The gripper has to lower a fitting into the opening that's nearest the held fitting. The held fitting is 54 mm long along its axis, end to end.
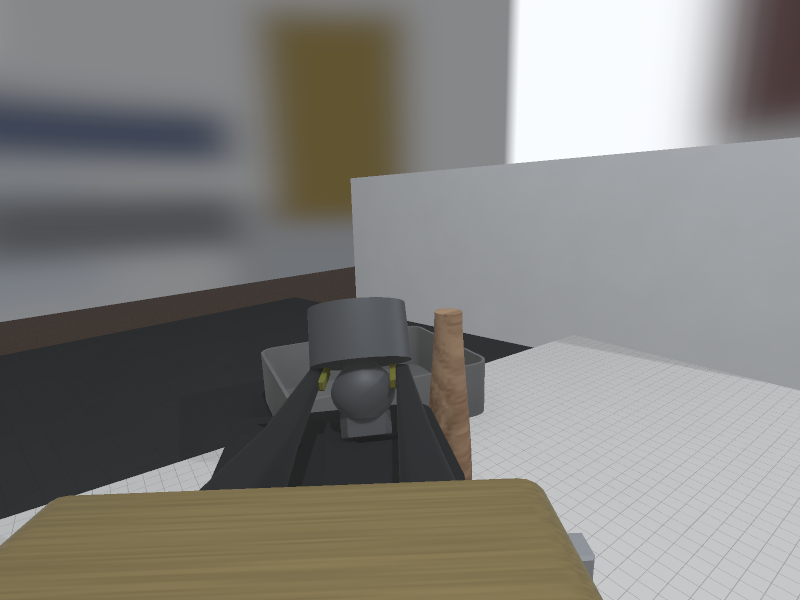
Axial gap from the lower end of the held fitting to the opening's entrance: 1.7 mm
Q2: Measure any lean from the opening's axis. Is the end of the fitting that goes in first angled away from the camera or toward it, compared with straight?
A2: toward
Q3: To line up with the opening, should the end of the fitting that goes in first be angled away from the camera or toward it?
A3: away
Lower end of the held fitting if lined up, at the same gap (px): (377, 435)
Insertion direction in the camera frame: [0.03, 0.98, 0.22]
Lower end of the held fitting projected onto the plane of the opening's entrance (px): (367, 439)
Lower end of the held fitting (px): (367, 435)
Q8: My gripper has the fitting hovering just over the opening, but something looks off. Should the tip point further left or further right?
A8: Further left.
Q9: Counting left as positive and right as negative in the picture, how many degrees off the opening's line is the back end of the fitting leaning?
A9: 2°
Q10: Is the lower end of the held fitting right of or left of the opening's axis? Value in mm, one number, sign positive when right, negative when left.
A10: -4.2
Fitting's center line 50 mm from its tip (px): (357, 316)
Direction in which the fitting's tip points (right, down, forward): [0.11, 0.93, -0.35]
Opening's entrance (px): (377, 439)
